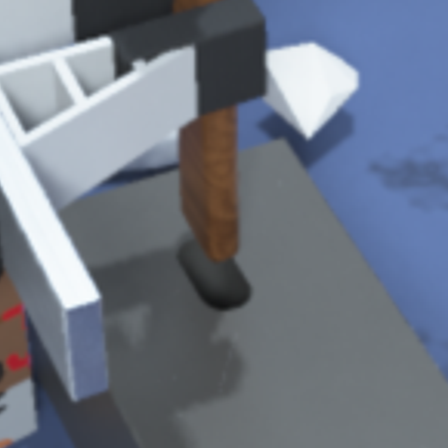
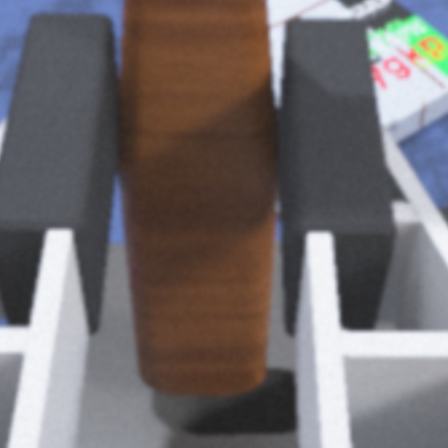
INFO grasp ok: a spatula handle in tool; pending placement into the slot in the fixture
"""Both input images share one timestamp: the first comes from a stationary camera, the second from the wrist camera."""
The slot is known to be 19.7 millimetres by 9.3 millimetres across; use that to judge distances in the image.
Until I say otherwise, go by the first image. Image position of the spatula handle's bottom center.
(210,242)

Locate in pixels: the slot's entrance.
(214,273)

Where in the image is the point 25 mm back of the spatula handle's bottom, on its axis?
(207,139)

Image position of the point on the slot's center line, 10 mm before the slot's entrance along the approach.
(212,231)

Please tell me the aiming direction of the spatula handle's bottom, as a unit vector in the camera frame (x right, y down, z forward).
[0.02, 0.70, 0.71]

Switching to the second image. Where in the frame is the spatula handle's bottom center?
(202,382)

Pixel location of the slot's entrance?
(241,401)

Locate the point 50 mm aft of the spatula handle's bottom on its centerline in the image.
(198,137)

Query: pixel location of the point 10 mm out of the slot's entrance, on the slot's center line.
(239,363)

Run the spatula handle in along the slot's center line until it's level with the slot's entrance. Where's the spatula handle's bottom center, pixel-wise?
(203,390)

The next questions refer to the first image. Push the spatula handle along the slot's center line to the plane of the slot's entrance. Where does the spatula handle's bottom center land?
(211,252)

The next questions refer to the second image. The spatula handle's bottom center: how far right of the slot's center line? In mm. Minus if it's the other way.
-5.0

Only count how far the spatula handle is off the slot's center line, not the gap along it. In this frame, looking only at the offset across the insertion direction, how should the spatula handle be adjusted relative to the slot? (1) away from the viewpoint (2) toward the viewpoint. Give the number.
2

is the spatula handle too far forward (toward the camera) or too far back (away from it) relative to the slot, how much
too far back, 2.0 mm
